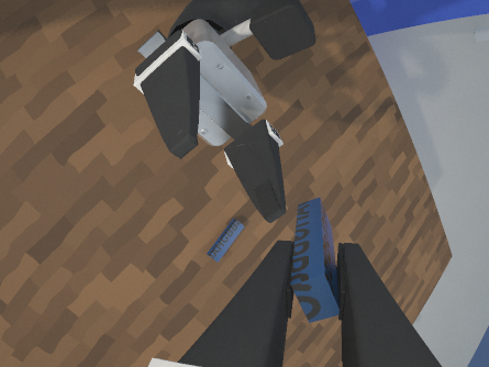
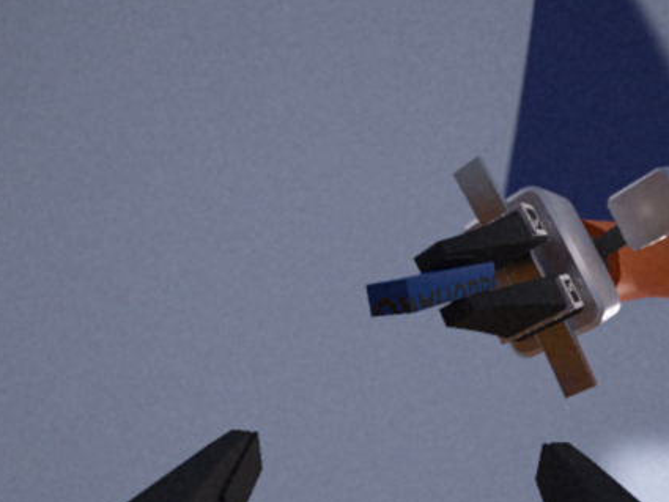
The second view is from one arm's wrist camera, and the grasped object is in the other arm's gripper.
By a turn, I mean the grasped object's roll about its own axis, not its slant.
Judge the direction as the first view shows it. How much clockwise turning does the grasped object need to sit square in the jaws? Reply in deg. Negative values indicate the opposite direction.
21
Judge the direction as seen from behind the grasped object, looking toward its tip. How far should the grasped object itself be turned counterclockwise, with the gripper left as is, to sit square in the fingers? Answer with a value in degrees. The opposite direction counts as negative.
-21
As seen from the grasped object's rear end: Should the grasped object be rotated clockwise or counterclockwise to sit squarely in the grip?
clockwise
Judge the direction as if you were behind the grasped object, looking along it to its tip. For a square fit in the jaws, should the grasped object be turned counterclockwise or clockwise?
clockwise
